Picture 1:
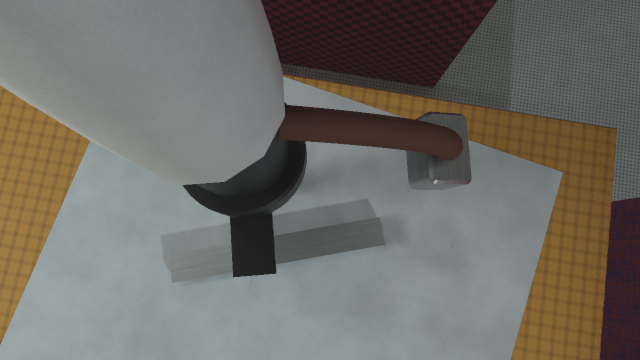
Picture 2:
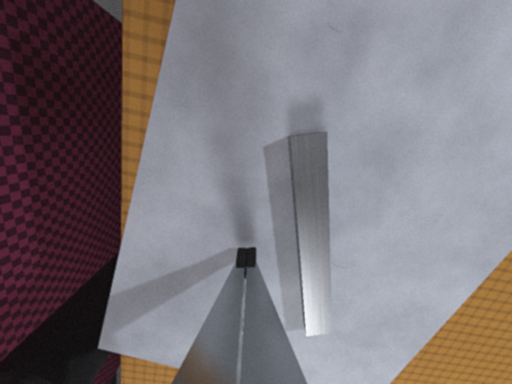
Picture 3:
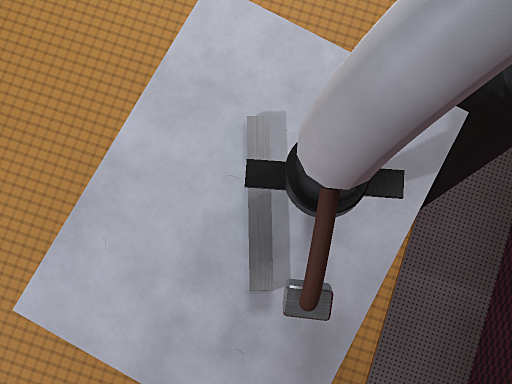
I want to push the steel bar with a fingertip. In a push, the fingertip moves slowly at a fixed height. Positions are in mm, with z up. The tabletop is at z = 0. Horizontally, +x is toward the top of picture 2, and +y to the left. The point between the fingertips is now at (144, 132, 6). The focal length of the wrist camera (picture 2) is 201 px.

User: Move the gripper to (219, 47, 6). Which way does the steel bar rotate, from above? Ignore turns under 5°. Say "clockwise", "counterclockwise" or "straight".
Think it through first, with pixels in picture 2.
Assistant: The push goes from (247, 252) to (367, 158).
In picture 2, it goes mostly right.
The center of mass is at (312, 247).
The push's line passes above the center of mass.
Pushing right, above the center of mass, turns it clockwise.
Answer: clockwise
